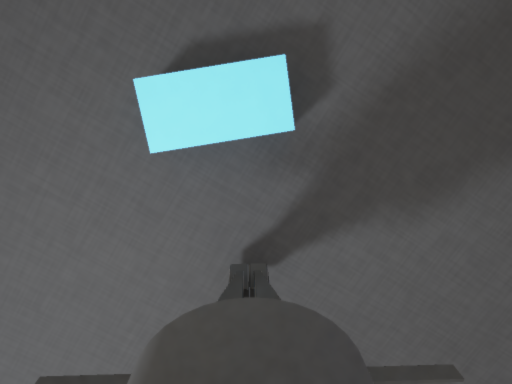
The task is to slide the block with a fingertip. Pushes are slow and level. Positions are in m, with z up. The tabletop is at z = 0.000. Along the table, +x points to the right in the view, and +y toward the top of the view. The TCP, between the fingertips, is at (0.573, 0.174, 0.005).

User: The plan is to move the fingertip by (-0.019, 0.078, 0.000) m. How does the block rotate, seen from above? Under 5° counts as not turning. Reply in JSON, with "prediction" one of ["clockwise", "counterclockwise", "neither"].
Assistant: {"prediction": "clockwise"}

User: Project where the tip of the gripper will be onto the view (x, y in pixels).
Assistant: (204, 106)
